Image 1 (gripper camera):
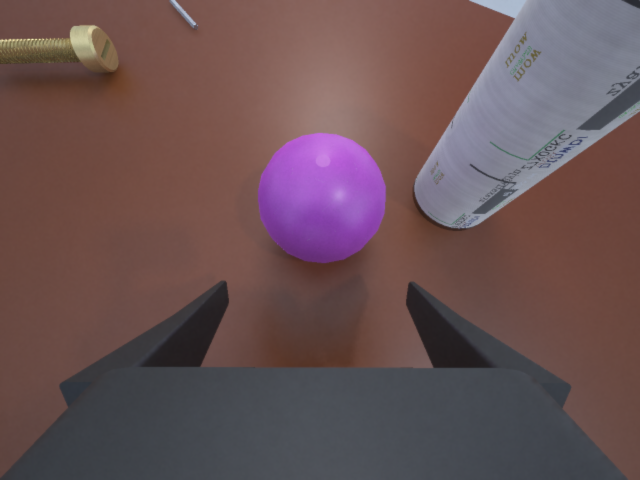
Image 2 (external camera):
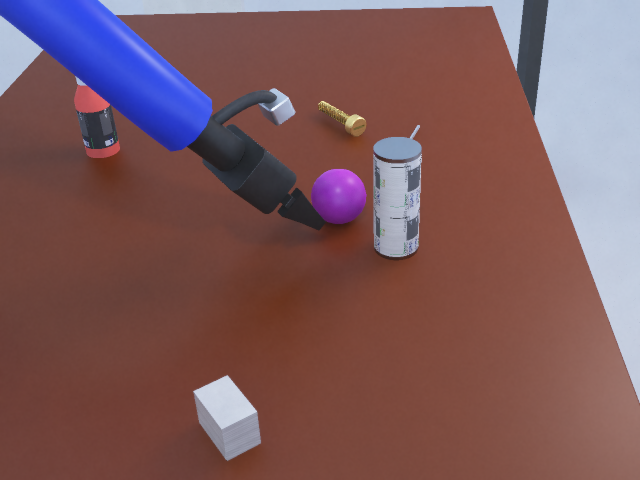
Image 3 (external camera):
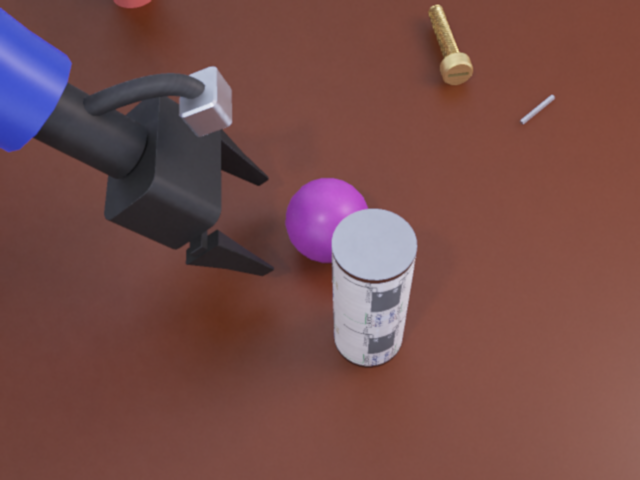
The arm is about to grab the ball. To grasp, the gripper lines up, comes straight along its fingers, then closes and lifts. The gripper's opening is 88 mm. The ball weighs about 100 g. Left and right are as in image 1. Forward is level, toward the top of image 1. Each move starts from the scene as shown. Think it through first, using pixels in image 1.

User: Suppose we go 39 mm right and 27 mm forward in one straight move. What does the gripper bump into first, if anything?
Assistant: Path of the gripper's tip: [317, 292] to [391, 240]
Height above the table: 32 mm to 32 mm
After 32 mm, a finger hits the ball at [283, 246].
Answer: The ball

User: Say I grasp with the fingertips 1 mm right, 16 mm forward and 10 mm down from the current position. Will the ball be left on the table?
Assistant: Open fingertips: [239, 265] and [399, 266]
Their height above the table: 22 mm
Way in: clear.
The fingers overlap it by 7 mm from their tips.
They meet a corner or a slope.
That's too steep for friction to hold.
Answer: Yes

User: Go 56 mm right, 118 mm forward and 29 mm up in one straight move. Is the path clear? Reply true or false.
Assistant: Path of the gripper's tip: [317, 292] to [421, 65]
Height above the table: 32 mm to 61 mm
After 39 mm, a finger hits the ball at [261, 211].
Answer: false

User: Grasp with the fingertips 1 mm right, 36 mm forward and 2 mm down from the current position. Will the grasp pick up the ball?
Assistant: Open fingertips: [239, 226] and [400, 227]
Their height above the table: 30 mm
Way in: clear.
The fingers overlap it by 27 mm from their tips.
Width at the pads: 64 mm
Once gripped, the pads press on it about 20° from head-on.
Weight: about 100 g
Center of mass: [321, 200]
The pads can hold that.
Answer: Yes

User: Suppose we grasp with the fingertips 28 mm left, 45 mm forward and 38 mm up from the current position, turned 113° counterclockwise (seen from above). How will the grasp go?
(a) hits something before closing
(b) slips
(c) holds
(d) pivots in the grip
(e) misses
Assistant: Open fingertips: [221, 94] and [286, 263]
Their height above the table: 71 mm
Way in: clear.
Between the pads: nothing. They close 7 mm to the side of it.
Answer: e

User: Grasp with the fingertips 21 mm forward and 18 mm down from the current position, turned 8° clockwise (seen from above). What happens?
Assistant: Open fingertips: [243, 251] and [392, 272]
Their height above the table: 14 mm
Way in: clear.
The fingers overlap it by 14 mm from their tips.
They only catch its edge, so the first finger pushes it aside.
Answer: A finger catches its edge, and pushes it aside.

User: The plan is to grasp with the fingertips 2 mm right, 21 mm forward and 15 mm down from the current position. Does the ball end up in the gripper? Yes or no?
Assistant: Open fingertips: [243, 259] and [397, 260]
Their height above the table: 17 mm
Way in: clear.
The fingers overlap it by 15 mm from their tips.
They only catch its edge, so the first finger pushes it aside.
Answer: No
